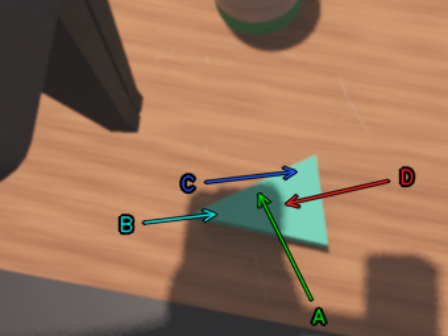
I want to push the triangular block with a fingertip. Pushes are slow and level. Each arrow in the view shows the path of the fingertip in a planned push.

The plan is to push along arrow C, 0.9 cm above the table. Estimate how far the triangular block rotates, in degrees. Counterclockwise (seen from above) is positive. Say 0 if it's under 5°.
-11

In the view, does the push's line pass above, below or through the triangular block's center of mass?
Above it

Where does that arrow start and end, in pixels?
From (206, 182) to (294, 171)
